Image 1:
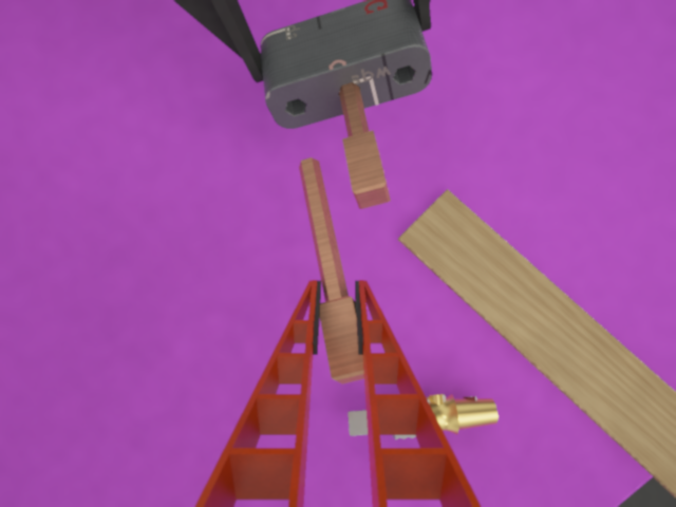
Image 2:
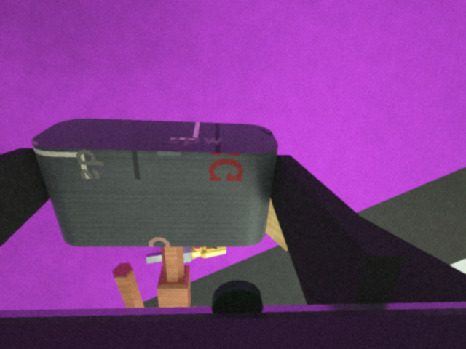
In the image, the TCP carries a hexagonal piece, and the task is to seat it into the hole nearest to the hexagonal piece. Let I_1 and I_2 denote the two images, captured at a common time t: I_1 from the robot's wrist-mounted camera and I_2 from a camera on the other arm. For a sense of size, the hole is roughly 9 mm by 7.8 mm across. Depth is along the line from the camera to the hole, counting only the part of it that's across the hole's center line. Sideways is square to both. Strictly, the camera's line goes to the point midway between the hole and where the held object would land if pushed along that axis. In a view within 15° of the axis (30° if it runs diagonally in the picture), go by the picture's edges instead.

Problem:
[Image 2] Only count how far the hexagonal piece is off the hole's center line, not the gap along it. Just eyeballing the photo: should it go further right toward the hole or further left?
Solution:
It should go further left.
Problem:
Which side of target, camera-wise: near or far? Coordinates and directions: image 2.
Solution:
Far.
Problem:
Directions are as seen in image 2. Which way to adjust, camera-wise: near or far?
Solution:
Near.
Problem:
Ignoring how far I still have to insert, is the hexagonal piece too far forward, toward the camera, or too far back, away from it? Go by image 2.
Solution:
It's too far back.
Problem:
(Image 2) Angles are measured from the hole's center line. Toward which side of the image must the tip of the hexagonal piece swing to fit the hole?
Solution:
Right
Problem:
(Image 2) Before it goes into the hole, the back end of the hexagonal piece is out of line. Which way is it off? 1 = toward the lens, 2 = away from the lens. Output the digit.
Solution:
2
